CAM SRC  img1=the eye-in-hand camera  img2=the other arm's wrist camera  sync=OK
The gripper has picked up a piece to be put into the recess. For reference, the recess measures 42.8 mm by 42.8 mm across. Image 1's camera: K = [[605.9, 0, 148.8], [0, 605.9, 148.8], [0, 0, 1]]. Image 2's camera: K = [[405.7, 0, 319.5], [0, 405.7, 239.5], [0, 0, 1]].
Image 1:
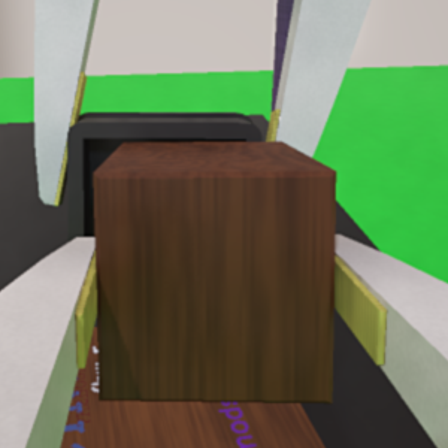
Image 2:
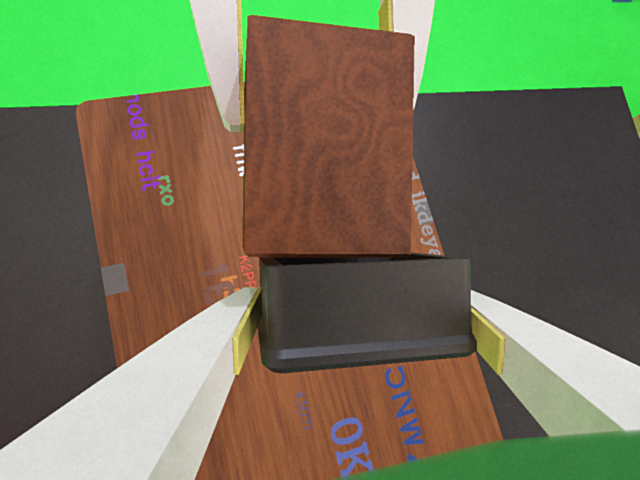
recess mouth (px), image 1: (163, 218)
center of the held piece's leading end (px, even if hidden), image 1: (202, 219)
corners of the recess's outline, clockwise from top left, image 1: (82, 138), (246, 138), (242, 296), (84, 295)
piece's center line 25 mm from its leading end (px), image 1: (206, 243)
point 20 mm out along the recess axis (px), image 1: (165, 238)
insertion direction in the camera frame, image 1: [0.01, -0.12, 0.99]
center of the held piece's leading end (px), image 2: (315, 253)
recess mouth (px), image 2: (348, 257)
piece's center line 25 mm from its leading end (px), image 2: (316, 166)
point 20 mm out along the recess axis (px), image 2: (346, 189)
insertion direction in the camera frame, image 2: [0.03, 1.00, 0.01]
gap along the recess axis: 1.6 mm
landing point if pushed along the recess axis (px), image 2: (315, 258)
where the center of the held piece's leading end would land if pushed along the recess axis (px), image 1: (201, 217)
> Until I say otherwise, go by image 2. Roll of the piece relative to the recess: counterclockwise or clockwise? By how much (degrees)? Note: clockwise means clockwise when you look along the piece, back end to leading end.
1.0 degrees counterclockwise
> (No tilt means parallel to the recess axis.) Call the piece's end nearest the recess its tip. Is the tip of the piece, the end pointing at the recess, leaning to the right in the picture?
No
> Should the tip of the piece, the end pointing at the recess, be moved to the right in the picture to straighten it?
Yes
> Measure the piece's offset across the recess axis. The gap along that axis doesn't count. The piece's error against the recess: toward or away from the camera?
Toward
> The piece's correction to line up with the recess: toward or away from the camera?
Away
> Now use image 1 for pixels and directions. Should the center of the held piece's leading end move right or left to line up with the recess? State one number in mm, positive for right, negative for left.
-10.1
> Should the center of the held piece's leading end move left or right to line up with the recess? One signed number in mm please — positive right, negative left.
-10.1
